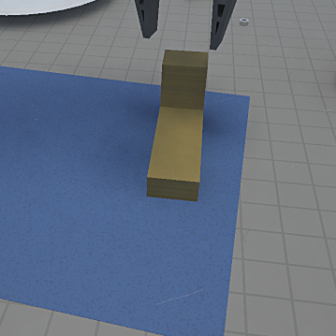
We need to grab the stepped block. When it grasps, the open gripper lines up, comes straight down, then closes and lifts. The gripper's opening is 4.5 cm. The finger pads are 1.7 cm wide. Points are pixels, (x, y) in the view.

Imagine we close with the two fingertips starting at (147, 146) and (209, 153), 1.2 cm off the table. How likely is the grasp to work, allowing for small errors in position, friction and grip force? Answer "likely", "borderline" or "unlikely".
likely
